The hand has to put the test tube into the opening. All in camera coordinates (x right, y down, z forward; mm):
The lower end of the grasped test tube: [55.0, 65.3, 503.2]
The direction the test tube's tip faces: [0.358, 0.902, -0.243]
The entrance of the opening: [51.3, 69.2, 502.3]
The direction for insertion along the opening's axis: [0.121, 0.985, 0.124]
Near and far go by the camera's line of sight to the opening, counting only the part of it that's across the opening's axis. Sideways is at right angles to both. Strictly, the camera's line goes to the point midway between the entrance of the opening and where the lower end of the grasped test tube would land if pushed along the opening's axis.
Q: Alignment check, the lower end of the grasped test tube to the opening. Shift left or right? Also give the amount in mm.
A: 4.0 mm left

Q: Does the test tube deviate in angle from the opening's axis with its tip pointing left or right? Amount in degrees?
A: 16° right

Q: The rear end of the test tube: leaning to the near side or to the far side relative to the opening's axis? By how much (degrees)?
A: 20° to the far side

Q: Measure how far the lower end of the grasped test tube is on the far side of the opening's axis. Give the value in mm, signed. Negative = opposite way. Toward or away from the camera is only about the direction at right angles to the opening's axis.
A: 1.7
